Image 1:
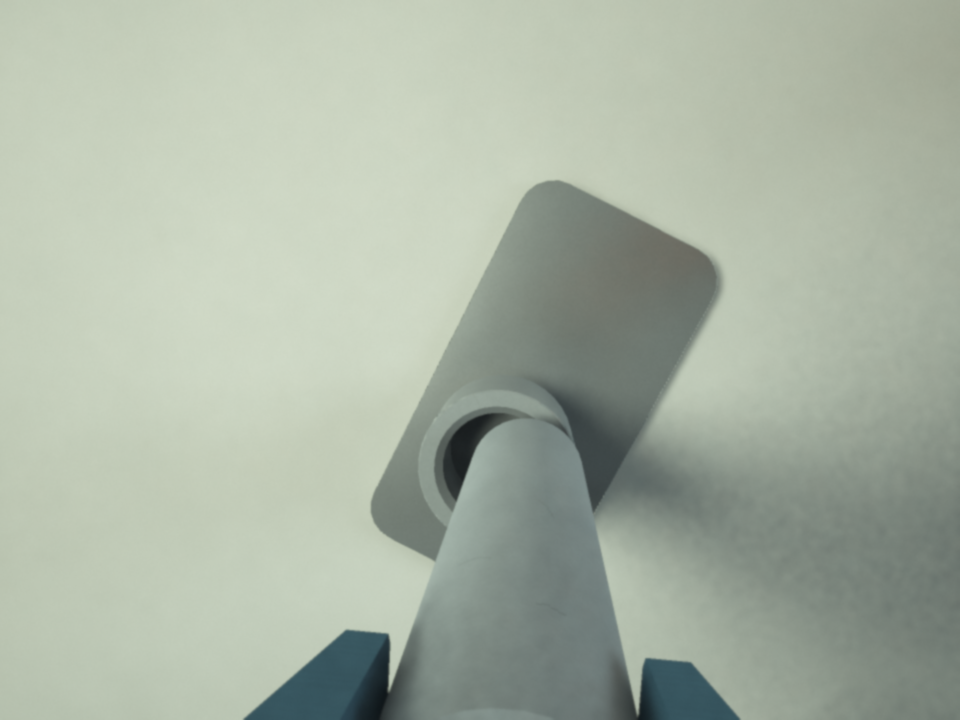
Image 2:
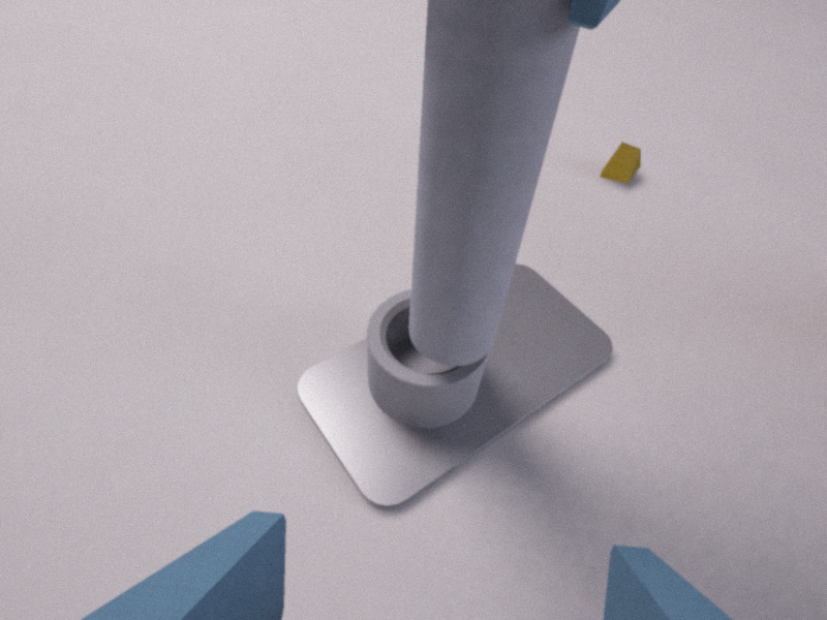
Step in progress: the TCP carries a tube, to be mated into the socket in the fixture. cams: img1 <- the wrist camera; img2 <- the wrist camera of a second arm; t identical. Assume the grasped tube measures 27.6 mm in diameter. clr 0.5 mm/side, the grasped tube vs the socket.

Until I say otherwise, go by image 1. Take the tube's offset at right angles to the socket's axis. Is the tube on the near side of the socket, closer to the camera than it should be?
Yes
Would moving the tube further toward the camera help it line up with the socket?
No
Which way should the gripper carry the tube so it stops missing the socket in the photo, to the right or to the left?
It should carry it to the left.
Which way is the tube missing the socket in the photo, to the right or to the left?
It's missing it to the right.
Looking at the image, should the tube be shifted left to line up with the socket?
Yes
